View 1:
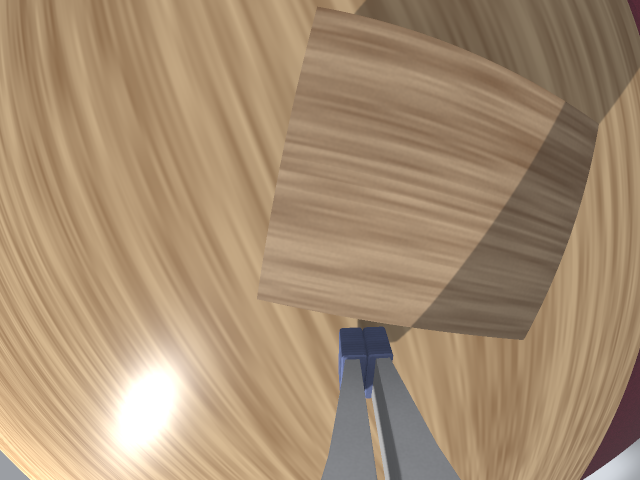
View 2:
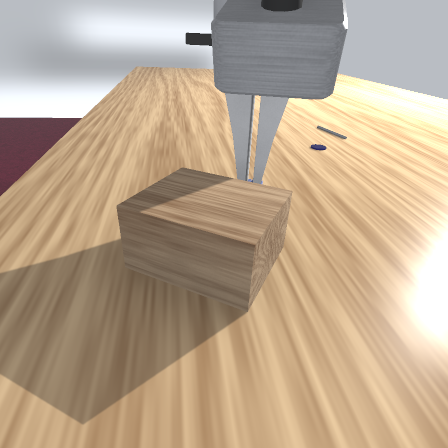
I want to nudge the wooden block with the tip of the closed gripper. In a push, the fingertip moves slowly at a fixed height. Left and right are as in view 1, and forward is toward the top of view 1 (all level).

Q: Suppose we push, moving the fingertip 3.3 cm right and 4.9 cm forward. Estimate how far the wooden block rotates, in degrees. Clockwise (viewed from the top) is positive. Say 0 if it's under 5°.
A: -32

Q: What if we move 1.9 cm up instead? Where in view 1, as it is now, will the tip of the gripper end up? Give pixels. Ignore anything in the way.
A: (365, 384)

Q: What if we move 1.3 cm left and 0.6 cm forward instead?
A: (326, 336)

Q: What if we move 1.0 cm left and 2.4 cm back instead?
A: (333, 393)

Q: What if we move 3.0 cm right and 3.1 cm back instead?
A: (422, 398)

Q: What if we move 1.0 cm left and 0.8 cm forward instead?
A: (335, 331)
